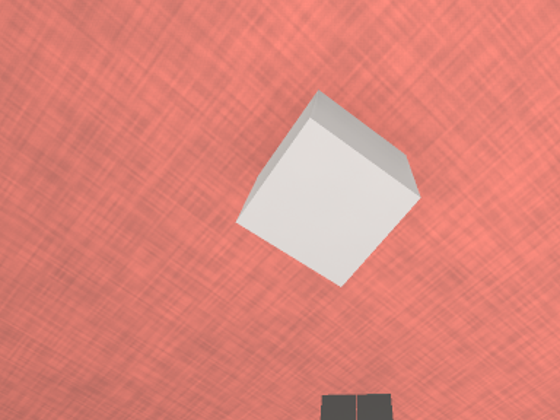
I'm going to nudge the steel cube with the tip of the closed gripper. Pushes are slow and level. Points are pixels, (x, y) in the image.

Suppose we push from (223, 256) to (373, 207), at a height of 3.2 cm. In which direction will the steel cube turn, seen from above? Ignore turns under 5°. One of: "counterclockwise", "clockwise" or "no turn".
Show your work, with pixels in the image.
In the image, it goes mostly right.
The center of mass is at (329, 185).
The push's line passes below the center of mass.
Pushing right, below the center of mass, turns it counterclockwise.
Answer: counterclockwise
